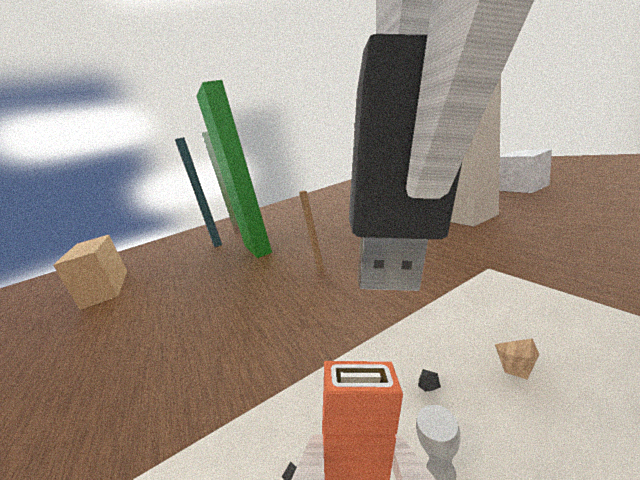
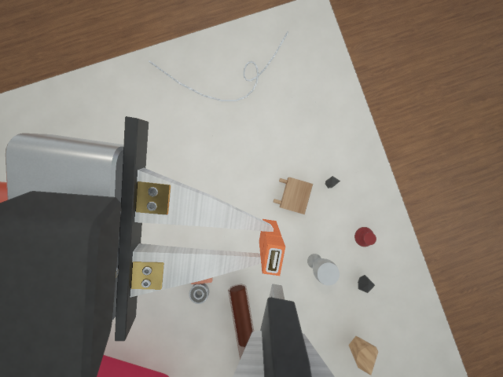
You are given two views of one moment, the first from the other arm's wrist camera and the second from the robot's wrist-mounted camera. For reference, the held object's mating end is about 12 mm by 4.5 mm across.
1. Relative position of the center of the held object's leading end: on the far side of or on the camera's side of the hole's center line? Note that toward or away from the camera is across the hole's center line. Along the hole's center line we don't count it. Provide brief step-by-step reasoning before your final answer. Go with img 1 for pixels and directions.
Img 1: tip at (387, 284), hole at (361, 375)
Img 2: tip at (274, 296), hole at (273, 260)
Let g be the gap along the axis, d the offset away from img 1's camera, and s the offset to the right in img 1
s ≈ 3.6 mm
In img 1 it looks 17.5 mm out along the axis: 0.72 g + 0.69 d - 0.02 s = 17.5
In img 2 it looks -3.0 mm across the axis (right is positive): 0.82 d - 0.58 s = -3.0
Solving: g = 25.5 mm, d = -1.1 mm
Answer: camera's side
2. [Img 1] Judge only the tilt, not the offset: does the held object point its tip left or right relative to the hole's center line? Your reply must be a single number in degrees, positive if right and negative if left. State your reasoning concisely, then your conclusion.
Tip at (387, 284)
30 mm back along its center line: (406, 127)
If it were straight, that would be at (404, 127)
The difference has a component of 1.5 px right
At about 6.15 px/mm, that's 1.5 / 6.15 = 0.2 mm
Its rear end leans asin(0.2 / 30) = 0° that way
Answer: 0
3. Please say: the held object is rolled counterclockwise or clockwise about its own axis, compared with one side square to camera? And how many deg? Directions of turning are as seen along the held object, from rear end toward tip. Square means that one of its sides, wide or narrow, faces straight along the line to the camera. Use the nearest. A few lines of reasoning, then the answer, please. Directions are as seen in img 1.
Across its tip, its midline runs from (357, 284) to (416, 285)
Square to the camera, that would run from (358, 280) to (417, 289)
So it's rolled about 15° counterclockwise
Answer: 15° counterclockwise
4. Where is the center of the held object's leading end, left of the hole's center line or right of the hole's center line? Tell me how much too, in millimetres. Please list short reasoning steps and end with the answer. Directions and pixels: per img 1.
Tip at (387, 284), hole at (361, 375)
Gap along the axis ≈ 25.6 mm
Pushed straight in, it lands at (376, 381)
Its miss has a component of 15.6 px right
Scale that way ≈ 4.32 px/mm
Offset = 15.6 / 4.32 = 3.6 mm
Answer: 3.6 mm right
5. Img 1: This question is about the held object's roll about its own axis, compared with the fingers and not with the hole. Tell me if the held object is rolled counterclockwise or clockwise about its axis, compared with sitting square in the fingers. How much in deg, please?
8° clockwise
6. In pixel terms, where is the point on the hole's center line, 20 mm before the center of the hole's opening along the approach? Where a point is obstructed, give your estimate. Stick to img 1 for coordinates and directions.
(367, 303)
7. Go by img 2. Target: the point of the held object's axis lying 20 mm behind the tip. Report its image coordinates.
(279, 334)
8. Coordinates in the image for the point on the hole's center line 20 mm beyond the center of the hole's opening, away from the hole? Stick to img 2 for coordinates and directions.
(278, 282)
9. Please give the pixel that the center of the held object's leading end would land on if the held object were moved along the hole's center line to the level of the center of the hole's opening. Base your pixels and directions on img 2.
(269, 265)
